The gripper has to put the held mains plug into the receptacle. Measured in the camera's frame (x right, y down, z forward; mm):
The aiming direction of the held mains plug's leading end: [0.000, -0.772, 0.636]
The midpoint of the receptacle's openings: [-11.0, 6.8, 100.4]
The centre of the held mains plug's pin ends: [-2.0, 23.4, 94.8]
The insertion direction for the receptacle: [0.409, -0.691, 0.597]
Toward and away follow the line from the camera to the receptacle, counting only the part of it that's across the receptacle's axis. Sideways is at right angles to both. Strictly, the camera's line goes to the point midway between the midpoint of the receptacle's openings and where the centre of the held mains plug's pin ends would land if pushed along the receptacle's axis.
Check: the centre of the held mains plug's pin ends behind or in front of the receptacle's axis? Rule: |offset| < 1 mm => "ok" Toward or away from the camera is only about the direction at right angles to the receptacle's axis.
behind
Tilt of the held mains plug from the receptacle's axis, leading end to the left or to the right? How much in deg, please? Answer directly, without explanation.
23 deg left
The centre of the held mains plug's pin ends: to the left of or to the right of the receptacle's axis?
right
